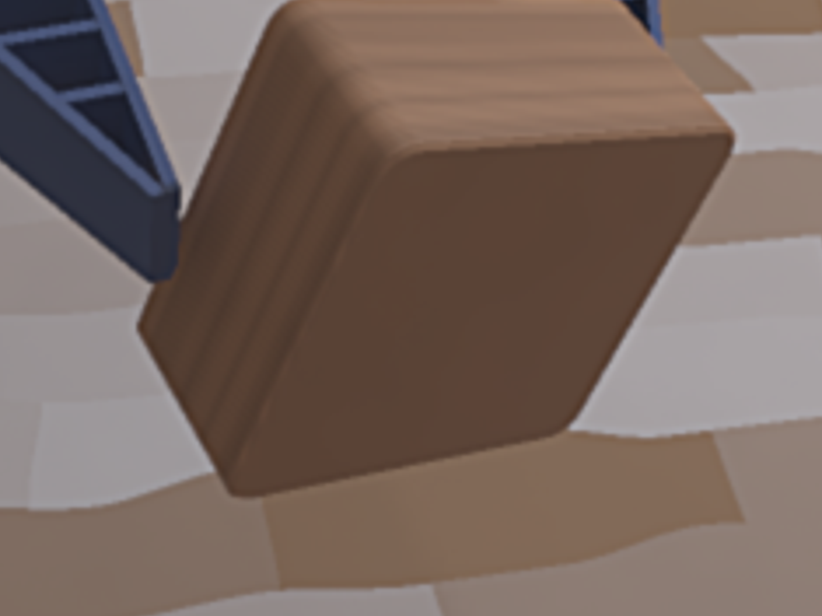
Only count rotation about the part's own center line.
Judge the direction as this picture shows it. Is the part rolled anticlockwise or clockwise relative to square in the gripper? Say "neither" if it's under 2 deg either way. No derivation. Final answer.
clockwise
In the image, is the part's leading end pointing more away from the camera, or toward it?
toward
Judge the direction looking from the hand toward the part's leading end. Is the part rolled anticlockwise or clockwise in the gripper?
anticlockwise
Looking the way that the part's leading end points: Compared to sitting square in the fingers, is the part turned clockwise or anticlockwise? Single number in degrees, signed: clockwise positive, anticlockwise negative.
-18
